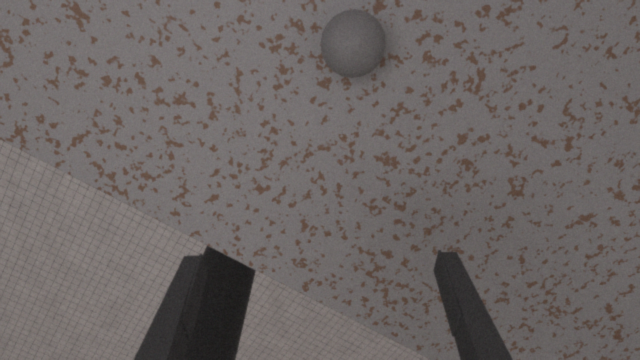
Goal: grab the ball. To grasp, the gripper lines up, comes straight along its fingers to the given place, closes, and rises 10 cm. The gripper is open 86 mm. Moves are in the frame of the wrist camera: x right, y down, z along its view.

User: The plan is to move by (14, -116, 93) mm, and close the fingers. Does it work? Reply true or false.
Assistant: true

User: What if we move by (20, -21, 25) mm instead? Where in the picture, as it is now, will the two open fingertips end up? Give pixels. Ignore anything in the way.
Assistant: (267, 204) and (465, 201)

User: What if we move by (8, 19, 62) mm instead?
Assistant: (254, 276) and (418, 273)
